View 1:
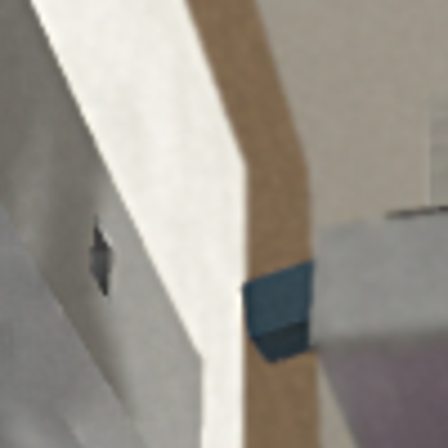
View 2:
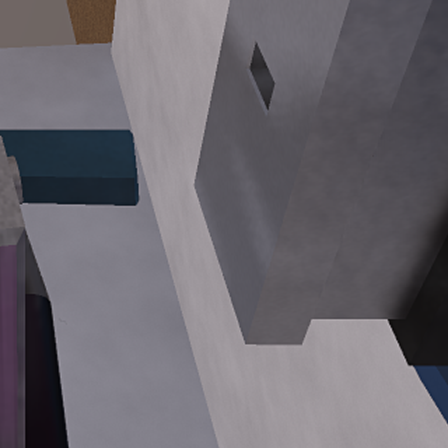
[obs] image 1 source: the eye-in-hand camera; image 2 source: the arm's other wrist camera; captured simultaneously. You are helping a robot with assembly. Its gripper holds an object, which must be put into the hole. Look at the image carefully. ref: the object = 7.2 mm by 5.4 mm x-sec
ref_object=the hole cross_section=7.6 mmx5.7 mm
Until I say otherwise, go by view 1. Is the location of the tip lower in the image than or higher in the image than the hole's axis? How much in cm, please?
lower, 0.93 cm
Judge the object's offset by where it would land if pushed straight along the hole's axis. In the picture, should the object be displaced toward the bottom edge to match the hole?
No
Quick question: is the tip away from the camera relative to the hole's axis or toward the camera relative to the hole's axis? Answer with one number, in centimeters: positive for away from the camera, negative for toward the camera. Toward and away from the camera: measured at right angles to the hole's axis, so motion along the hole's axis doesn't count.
-0.89
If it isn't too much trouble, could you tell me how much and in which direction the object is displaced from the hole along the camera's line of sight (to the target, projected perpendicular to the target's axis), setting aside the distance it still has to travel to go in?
8.9 mm toward the camera
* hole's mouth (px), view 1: (103, 259)
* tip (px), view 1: (251, 324)
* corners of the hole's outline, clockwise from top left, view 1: (97, 217), (113, 249), (108, 300), (91, 269)
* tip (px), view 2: (136, 167)
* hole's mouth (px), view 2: (259, 75)
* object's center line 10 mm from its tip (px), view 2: (50, 166)
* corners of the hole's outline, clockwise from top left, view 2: (253, 38), (273, 83), (265, 113), (246, 68)
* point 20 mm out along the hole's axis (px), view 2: (96, 82)
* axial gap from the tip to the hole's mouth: 1.77 cm
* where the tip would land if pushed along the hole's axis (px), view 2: (294, 163)
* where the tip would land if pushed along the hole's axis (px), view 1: (90, 345)
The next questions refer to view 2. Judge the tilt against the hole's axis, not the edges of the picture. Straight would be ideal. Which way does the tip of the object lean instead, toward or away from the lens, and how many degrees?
Toward the lens, 9°
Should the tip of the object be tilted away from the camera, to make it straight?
Yes
